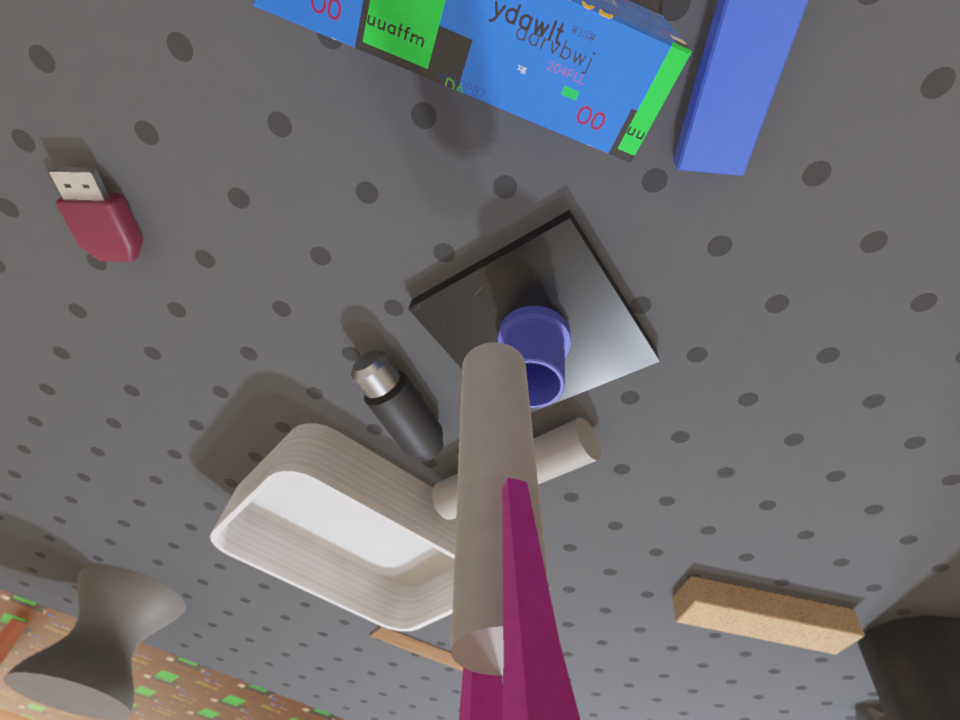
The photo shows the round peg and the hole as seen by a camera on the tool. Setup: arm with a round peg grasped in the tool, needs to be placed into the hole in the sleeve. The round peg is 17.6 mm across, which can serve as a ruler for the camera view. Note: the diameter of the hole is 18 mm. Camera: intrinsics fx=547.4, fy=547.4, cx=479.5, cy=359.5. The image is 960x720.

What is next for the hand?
Swing the round peg's rear end 7 deg left and 3 deg farther from the camera, pivoting on its tip. Move the round peg 11.3 mm right and 14.0 mm farther from the camera. Then slide it straight in.
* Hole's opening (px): (531, 385)
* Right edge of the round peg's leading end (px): (525, 369)
